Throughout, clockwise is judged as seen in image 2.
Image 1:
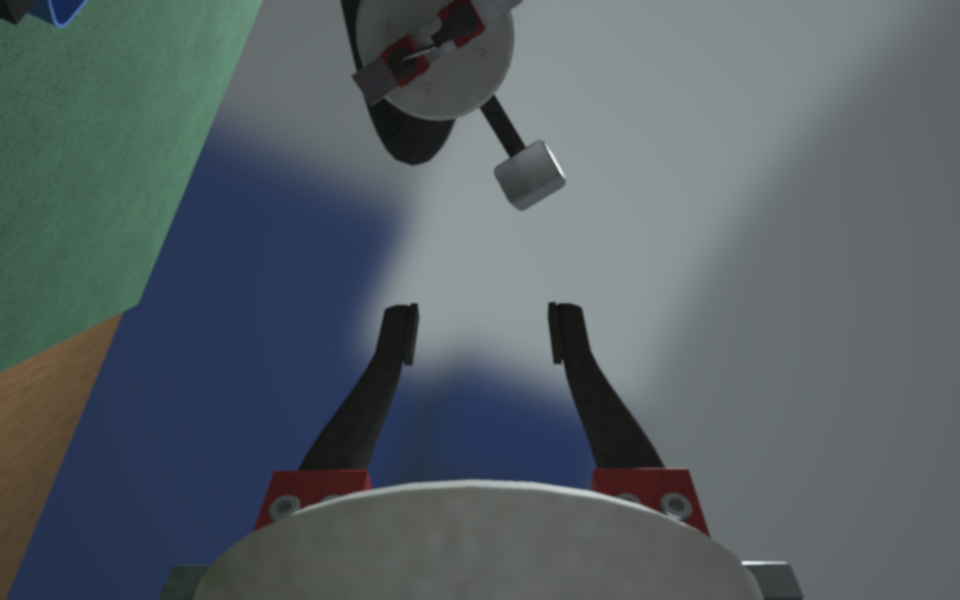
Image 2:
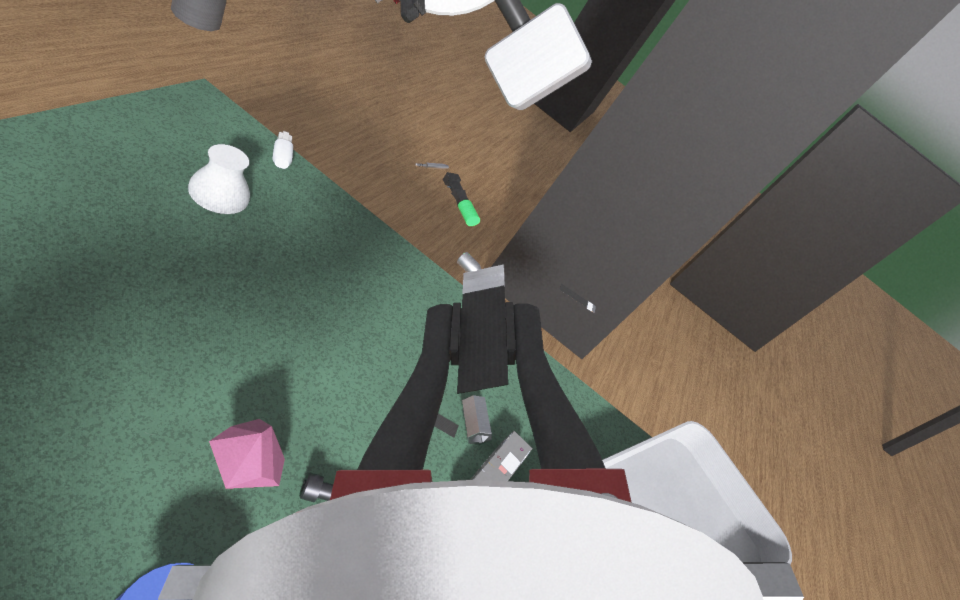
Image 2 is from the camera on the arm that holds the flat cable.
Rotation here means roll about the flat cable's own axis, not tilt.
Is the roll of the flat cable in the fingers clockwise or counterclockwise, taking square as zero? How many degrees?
counterclockwise, 14°
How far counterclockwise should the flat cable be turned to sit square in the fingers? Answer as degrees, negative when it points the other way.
-14
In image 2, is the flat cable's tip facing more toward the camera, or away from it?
away
